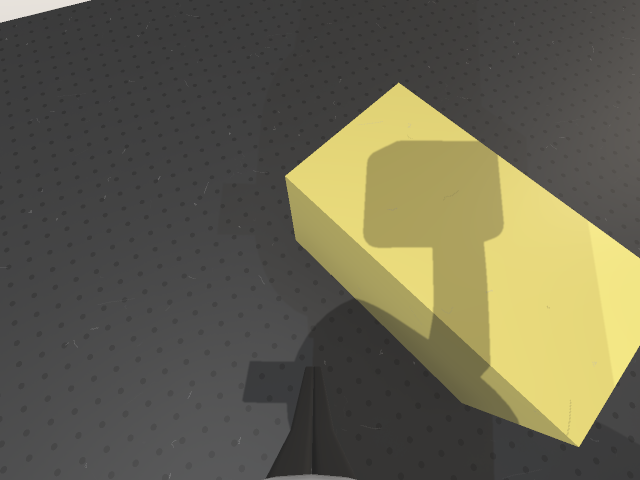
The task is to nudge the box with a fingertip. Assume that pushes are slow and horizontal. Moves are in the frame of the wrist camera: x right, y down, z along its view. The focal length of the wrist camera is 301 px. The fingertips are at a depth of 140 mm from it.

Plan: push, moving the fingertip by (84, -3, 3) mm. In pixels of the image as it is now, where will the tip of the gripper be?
(489, 361)

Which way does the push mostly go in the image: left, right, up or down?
right

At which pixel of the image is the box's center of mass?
(433, 256)

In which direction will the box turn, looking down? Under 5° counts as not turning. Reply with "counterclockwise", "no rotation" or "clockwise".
counterclockwise
